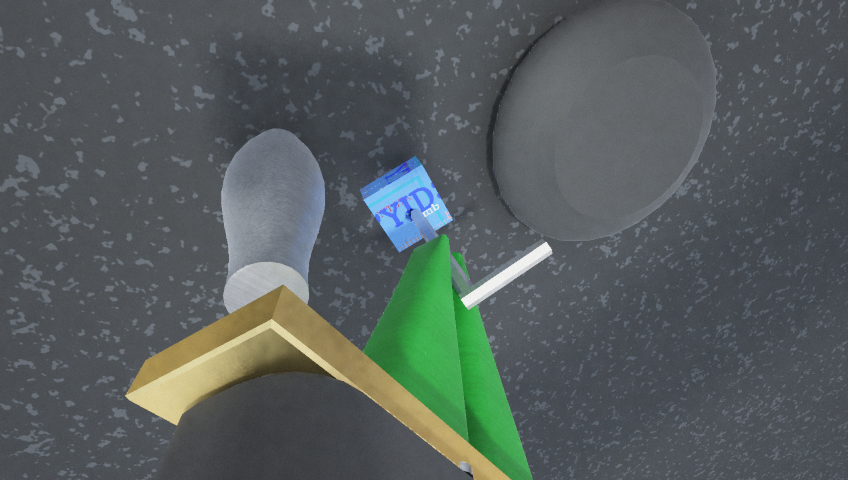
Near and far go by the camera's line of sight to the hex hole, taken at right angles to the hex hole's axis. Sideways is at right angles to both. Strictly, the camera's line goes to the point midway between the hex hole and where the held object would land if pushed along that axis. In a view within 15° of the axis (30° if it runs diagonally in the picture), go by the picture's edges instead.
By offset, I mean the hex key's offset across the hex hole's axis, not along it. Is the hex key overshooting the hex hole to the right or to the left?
right
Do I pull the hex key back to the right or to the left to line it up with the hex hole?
left
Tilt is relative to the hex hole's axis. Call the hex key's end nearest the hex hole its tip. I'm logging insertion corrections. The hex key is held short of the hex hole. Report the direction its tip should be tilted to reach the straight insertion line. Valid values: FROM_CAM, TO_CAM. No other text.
TO_CAM
